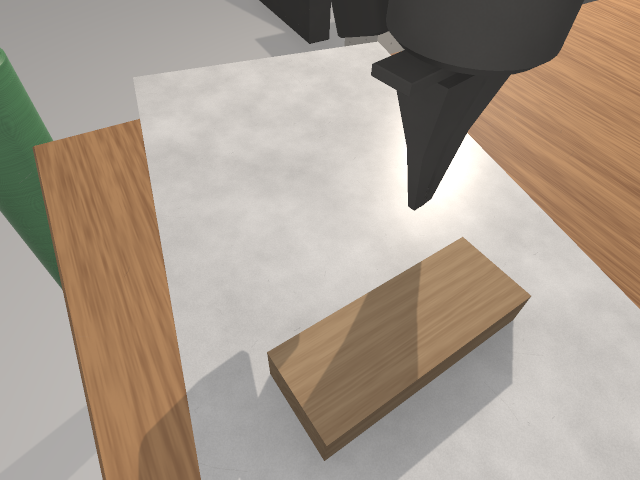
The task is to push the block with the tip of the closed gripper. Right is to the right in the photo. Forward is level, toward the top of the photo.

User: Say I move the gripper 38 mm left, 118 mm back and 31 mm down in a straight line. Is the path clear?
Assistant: No
